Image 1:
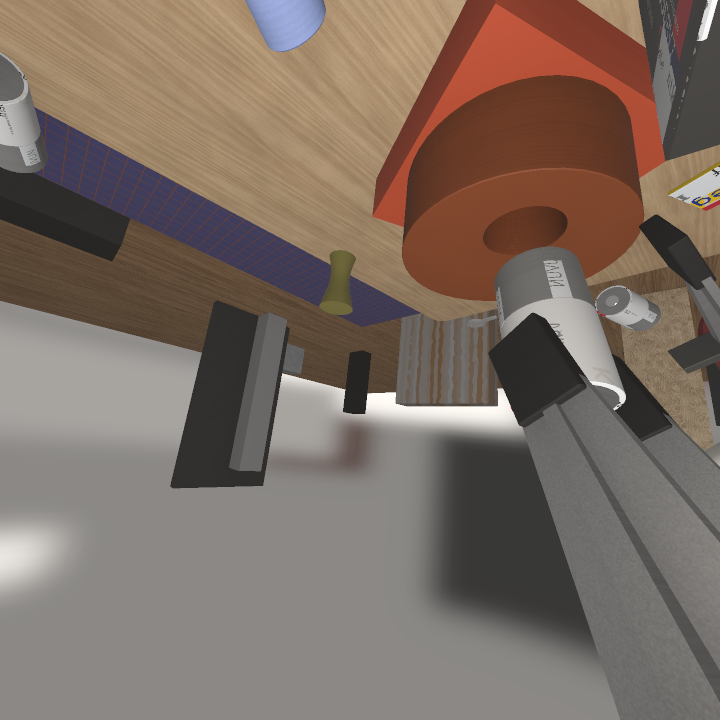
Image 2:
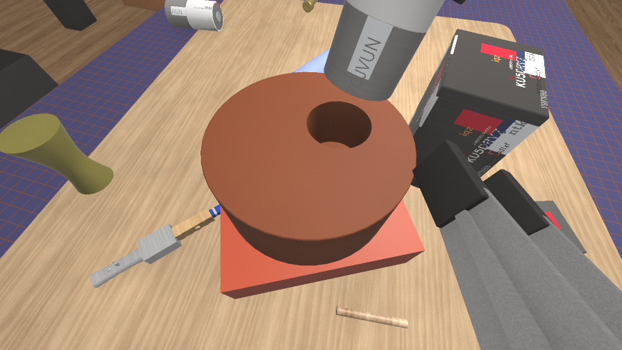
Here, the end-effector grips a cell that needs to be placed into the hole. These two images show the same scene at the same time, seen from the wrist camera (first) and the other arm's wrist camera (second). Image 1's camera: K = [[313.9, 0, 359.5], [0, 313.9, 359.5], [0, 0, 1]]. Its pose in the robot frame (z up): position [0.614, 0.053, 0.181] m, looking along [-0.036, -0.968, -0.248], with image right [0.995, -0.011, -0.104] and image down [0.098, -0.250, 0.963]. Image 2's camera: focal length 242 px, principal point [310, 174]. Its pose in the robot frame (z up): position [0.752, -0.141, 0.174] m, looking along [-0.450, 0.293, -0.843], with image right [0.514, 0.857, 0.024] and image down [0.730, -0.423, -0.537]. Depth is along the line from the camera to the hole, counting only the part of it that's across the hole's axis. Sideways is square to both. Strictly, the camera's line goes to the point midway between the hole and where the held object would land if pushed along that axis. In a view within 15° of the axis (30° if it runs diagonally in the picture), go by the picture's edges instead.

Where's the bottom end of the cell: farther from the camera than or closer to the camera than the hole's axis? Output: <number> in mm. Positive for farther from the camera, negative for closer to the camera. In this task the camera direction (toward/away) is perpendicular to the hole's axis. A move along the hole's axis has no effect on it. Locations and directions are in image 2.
2.2
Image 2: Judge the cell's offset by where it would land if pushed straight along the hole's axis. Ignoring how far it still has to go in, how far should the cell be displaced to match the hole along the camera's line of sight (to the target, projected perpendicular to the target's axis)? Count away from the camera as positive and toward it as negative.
-2.2 mm
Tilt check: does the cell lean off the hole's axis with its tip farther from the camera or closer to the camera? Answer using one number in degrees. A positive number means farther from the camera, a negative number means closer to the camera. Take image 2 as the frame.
-13
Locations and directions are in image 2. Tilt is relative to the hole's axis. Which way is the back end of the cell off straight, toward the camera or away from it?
Away from the camera, by 13°.
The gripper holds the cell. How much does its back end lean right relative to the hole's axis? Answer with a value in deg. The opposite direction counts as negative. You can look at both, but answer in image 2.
11
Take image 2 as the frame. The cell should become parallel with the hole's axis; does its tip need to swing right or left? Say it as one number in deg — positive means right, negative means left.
11
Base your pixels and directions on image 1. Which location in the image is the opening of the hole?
[523, 233]
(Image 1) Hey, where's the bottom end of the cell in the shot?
[534, 277]
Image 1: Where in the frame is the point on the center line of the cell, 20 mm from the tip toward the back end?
[542, 312]
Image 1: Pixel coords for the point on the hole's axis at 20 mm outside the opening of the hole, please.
[524, 270]
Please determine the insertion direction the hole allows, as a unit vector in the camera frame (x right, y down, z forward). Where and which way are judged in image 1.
[0.10, -0.96, 0.25]
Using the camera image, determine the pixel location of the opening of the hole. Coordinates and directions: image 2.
[339, 123]
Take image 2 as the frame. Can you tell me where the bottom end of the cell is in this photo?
[357, 80]
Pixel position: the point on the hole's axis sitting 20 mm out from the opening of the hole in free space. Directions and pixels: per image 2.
[344, 93]
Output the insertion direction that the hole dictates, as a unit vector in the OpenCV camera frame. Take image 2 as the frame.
[-0.02, 0.54, 0.84]
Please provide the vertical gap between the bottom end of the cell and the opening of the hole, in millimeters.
26.2 mm
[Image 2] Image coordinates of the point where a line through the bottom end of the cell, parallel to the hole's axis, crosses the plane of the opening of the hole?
[348, 122]
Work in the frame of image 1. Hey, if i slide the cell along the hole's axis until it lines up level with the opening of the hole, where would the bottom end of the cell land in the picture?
[532, 226]
